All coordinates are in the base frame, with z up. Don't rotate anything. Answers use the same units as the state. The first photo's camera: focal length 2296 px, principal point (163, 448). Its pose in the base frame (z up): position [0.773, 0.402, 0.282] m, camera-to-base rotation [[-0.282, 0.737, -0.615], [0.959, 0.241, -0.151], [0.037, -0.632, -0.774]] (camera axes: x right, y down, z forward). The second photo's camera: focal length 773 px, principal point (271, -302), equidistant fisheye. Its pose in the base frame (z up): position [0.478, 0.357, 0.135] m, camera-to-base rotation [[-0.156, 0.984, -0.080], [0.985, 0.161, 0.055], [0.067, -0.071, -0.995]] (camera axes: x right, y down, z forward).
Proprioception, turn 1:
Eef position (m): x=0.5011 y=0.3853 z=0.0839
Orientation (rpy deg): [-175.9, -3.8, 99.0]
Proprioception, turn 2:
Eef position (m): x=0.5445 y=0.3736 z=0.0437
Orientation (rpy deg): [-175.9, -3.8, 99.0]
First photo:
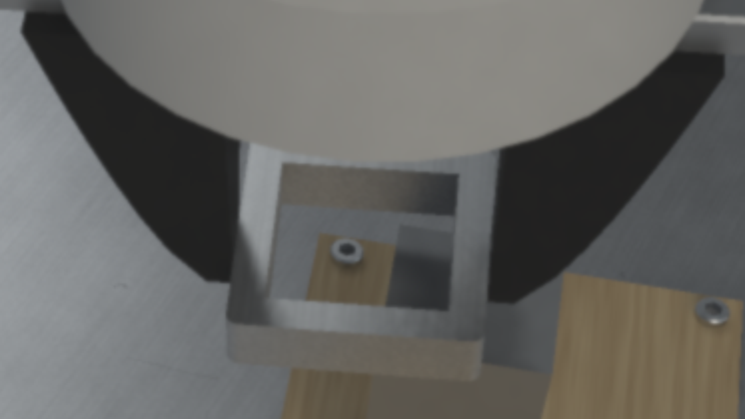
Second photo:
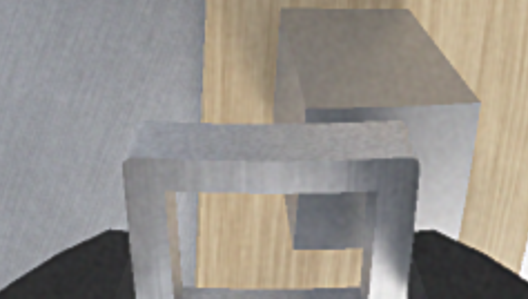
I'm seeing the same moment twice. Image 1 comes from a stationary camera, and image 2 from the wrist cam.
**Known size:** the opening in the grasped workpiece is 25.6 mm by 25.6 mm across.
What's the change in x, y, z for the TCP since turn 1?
x=0.0434 y=-0.0117 z=-0.0402
